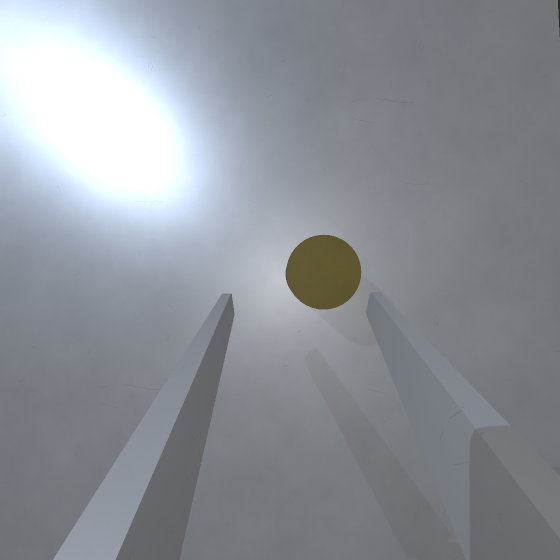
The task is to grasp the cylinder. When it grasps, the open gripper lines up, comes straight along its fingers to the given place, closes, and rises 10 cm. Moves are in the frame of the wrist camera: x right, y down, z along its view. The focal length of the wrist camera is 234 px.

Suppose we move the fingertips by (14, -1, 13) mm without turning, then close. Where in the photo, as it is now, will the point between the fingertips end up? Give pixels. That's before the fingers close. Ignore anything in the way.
(320, 300)

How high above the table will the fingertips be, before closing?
51 mm

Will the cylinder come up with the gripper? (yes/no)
no
